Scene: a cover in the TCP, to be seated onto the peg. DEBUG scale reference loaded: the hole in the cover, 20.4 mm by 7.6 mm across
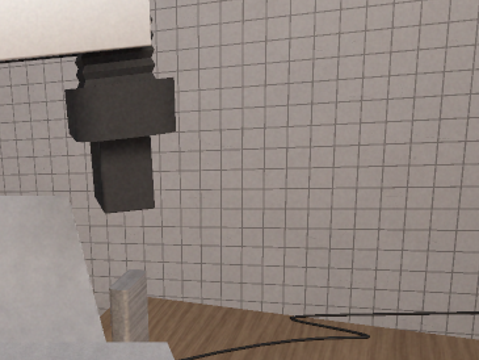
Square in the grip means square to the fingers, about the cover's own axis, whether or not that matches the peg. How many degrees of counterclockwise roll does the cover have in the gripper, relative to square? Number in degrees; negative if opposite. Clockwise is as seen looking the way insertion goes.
-9
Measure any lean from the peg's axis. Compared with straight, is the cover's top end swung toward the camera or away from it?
The top end is swung away from the camera.
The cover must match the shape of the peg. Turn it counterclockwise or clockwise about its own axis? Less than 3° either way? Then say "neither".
clockwise
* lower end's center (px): (122, 202)
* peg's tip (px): (128, 279)
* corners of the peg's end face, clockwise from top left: (107, 288), (129, 268), (147, 270), (126, 291)
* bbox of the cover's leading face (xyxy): [94, 192, 155, 214]
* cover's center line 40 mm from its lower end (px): (112, 62)
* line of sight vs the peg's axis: 70°
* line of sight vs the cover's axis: 79°
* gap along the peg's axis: 24.8 mm
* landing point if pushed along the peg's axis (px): (126, 281)
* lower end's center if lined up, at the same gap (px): (124, 200)
